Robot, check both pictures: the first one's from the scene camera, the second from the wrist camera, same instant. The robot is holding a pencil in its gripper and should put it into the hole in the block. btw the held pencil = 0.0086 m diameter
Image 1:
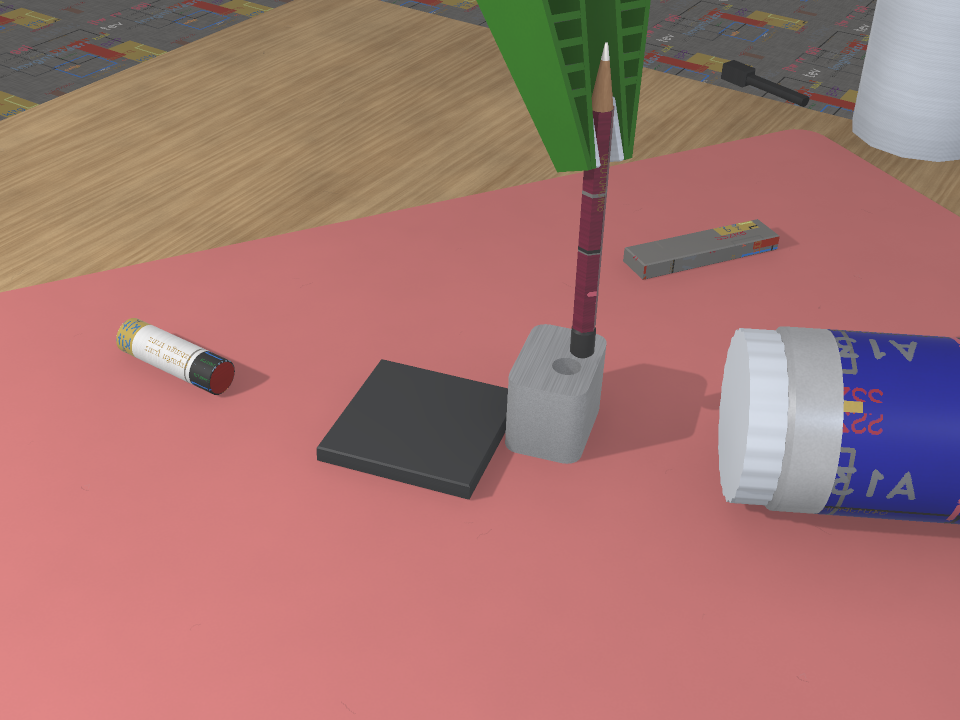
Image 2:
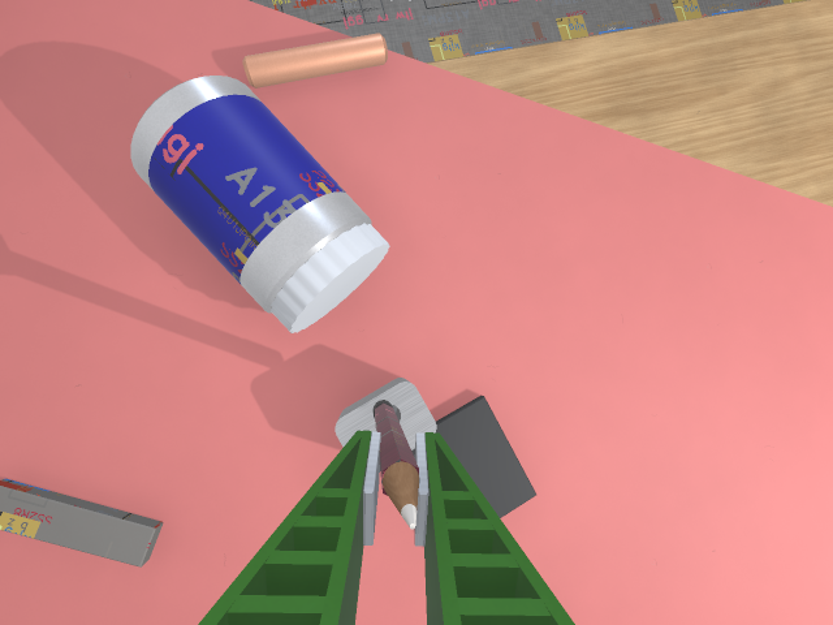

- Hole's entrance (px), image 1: (566, 366)
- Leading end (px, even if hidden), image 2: (383, 409)
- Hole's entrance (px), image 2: (389, 416)
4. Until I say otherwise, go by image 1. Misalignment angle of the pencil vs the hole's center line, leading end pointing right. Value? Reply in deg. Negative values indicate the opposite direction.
+1
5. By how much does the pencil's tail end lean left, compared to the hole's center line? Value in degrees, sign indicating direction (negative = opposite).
+1
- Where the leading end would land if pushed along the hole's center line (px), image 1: (580, 367)
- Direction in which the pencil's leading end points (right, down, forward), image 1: [-0.02, 0.82, 0.57]
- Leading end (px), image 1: (581, 353)
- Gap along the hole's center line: 6.4 mm
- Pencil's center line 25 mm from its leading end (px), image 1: (586, 292)
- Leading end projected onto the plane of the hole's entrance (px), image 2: (382, 407)
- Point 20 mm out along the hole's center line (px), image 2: (391, 424)
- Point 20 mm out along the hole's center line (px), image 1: (570, 319)
